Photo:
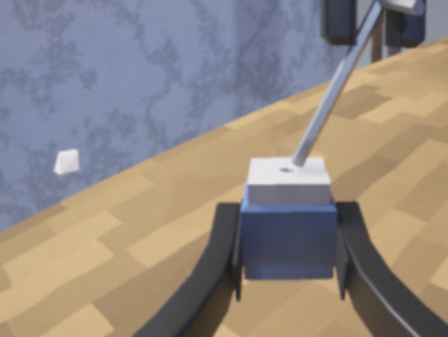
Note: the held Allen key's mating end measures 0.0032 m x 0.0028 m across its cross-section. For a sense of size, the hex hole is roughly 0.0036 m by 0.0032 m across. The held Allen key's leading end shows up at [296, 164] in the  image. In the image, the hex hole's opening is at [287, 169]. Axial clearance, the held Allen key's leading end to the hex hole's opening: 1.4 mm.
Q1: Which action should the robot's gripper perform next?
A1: Swing the held Allen key's rear end 26.0 degrees left, pivoting on its tip. Twist it 17.2 degrees clockwise, as seen from its rear end. Move the held Allen key 2.0 mm left. Then guide it straight in.
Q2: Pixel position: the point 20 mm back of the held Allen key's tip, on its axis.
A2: [336, 86]
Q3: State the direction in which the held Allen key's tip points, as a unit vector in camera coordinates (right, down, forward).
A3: [-0.44, 0.85, 0.30]
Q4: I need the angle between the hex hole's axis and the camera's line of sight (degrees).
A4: 71.1
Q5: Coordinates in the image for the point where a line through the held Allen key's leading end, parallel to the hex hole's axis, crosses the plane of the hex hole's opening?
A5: [296, 170]
